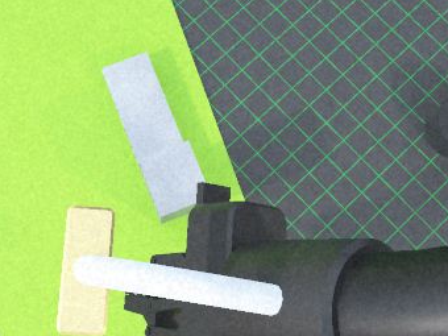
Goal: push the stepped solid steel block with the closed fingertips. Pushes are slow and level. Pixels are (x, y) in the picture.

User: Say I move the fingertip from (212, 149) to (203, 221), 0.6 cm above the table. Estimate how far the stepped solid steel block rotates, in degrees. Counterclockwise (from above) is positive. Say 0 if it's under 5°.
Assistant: -12
